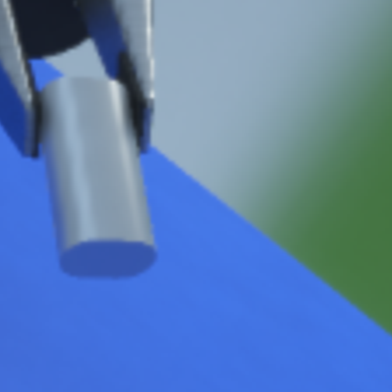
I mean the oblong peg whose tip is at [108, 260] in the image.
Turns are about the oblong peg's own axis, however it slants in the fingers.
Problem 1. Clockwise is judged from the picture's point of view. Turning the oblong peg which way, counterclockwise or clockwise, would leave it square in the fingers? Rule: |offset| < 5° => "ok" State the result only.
Counterclockwise

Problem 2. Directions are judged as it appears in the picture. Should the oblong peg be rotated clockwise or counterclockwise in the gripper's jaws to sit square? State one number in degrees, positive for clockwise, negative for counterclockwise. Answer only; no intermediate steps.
-9

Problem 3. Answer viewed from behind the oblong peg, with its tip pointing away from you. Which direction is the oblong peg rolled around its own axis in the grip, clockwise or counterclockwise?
Counterclockwise
